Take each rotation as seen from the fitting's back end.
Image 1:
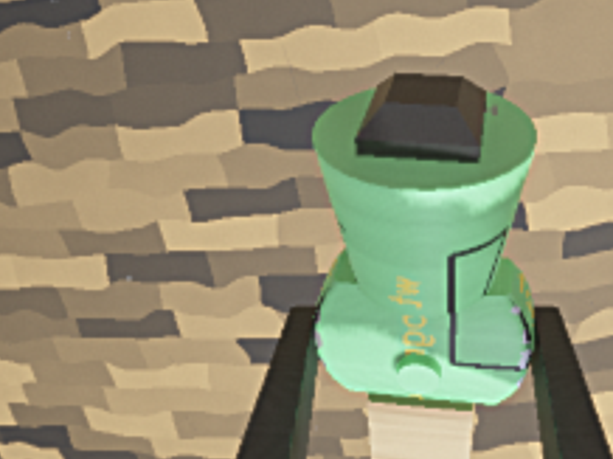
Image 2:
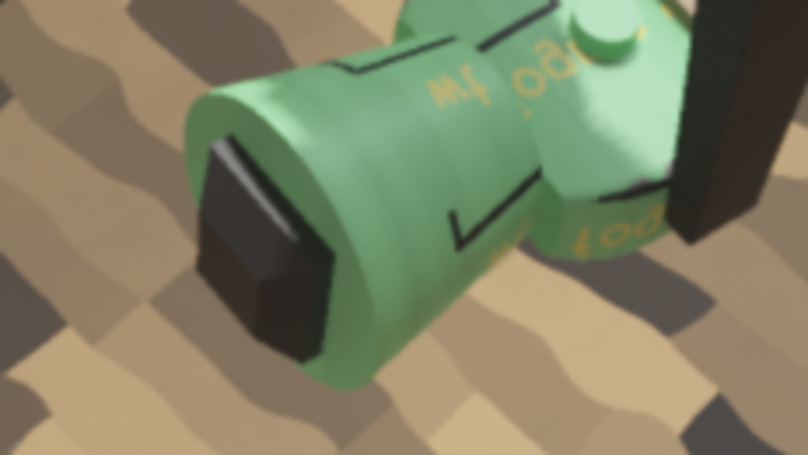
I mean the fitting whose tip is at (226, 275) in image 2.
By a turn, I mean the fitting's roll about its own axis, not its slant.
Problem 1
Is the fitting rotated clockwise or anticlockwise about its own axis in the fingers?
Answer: anticlockwise
